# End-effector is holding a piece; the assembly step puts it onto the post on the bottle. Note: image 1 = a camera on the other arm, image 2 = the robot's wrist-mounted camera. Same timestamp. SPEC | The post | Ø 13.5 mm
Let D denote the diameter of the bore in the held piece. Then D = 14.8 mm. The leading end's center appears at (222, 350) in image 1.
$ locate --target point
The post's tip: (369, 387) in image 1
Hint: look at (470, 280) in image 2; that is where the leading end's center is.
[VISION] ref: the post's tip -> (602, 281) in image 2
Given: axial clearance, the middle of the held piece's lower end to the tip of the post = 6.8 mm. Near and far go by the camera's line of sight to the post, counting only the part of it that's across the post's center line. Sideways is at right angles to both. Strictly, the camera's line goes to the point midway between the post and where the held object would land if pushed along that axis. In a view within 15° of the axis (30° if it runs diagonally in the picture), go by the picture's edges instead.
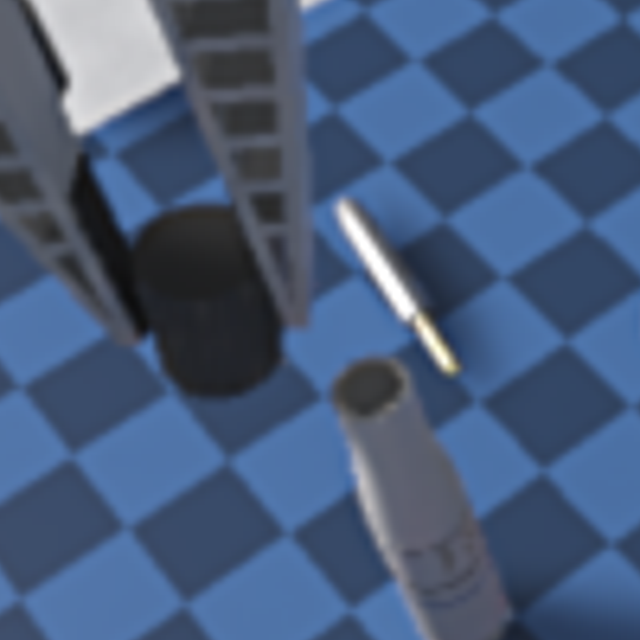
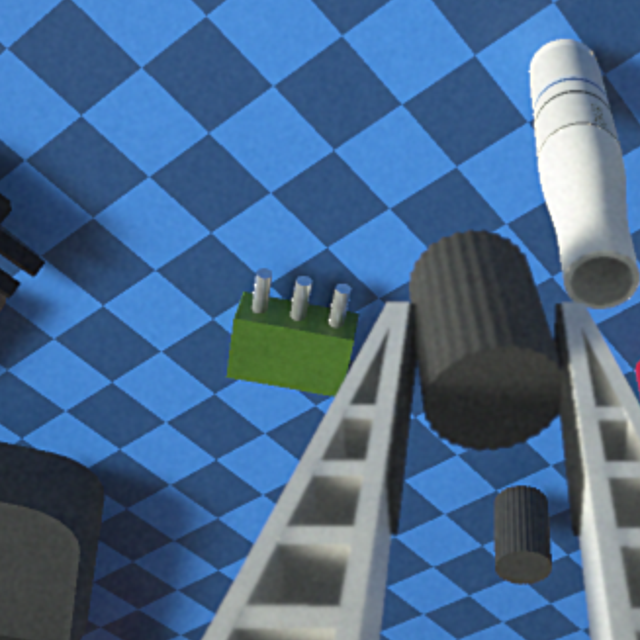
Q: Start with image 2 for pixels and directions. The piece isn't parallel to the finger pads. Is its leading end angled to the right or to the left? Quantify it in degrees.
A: left, 9°

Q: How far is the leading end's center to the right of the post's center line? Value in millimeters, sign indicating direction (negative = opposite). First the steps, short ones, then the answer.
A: Leading end at (470, 280), post at (602, 281)
Gap along the axis ≈ 6.8 mm
Pushed straight on, it lands at (470, 254)
Its miss has a component of 128.7 px to the left
Scale that way ≈ 5.72 px/mm
Offset = 128.7 / 5.72 = 22.5 mm
Answer: -22.5

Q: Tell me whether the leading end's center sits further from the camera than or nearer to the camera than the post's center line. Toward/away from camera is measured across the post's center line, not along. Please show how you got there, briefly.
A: Image 2: leading end at (470, 280), post at (602, 281)
Image 1: leading end at (222, 350), post at (369, 387)
Let g be the gap along the axis, d the offset away from image 2's camera, and s the offset to the right in image 2
s ≈ -22.5 mm
In image 2 it looks -3.7 mm out along the axis: 0.64 g + 0.76 d + 0.09 s = -3.7
In image 1 it looks 15.0 mm out along the axis: 0.59 g - 0.78 d - 0.21 s = 15.0
Solving: g = 6.9 mm, d = -8.0 mm
Answer: nearer

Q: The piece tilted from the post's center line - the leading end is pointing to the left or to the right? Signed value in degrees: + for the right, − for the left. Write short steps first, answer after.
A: Leading end at (470, 280)
20 mm back along its center line: (488, 365)
If it were straight, that would be at (467, 367)
The difference has a component of 20.7 px to the right
At about 6.82 px/mm, that's 20.7 / 6.82 = 3.0 mm
Its rear end leans asin(3.0 / 20) = 9° that way, so its leading end points to the left
Answer: -9

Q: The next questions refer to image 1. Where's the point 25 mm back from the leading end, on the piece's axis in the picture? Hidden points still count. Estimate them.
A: (201, 257)

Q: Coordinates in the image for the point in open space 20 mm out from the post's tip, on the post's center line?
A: (341, 319)

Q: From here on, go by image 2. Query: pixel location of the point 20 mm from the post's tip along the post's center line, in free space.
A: (616, 363)

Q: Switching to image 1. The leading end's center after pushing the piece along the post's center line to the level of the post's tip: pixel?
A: (234, 372)
